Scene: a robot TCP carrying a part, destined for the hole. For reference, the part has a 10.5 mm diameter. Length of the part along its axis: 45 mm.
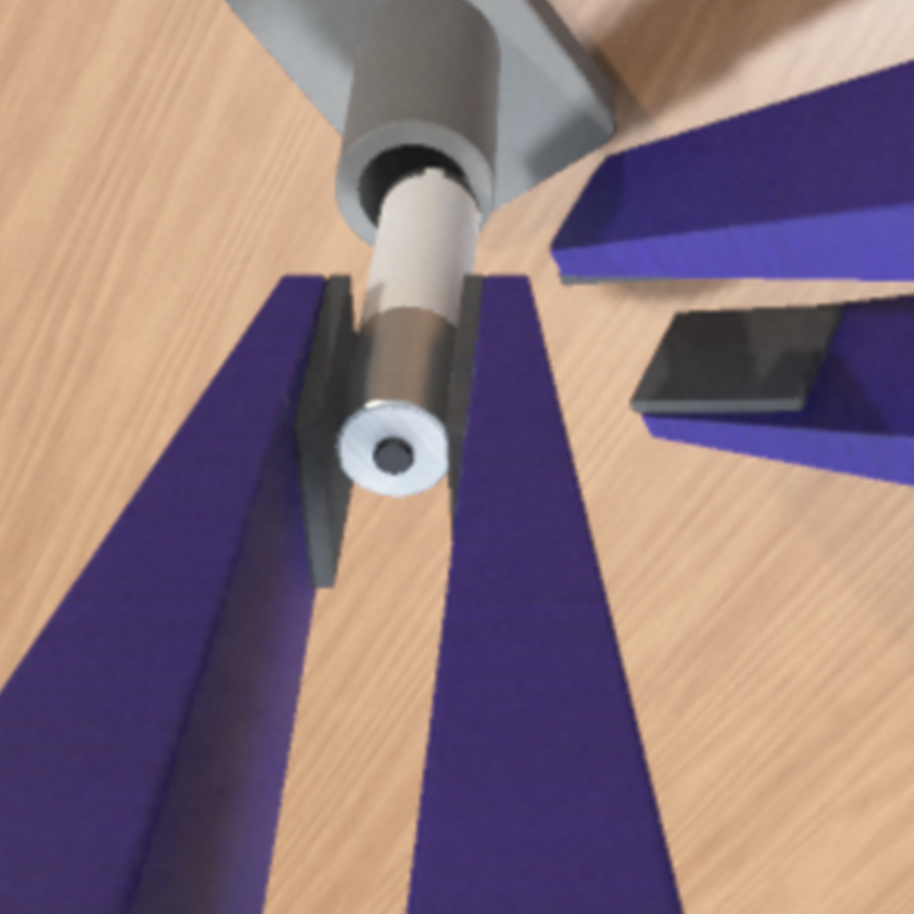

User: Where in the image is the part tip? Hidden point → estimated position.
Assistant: (431, 211)
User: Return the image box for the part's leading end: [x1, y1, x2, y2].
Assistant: [385, 169, 478, 251]
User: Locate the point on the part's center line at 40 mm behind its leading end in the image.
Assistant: (398, 425)
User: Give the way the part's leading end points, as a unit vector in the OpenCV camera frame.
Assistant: [0.00, -0.56, 0.83]
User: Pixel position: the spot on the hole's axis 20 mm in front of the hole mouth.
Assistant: (403, 298)
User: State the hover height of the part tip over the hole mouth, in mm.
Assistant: 0.4 mm
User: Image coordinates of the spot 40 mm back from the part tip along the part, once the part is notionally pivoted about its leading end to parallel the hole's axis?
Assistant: (410, 443)
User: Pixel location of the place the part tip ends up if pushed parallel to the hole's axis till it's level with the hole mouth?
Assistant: (432, 209)
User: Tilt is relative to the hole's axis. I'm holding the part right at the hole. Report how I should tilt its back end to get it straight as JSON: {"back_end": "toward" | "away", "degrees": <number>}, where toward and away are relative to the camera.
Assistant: {"back_end": "away", "degrees": 2.7}
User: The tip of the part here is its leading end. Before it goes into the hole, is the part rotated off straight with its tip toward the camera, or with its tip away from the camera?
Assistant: It's rotated with its tip away from the camera.
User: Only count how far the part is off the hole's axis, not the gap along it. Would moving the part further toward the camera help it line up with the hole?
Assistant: Yes
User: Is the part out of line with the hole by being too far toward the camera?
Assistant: No
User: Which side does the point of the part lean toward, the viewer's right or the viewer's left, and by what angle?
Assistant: The viewer's right, 1.8°
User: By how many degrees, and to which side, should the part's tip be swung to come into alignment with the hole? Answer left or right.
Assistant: 1.8 degrees, left
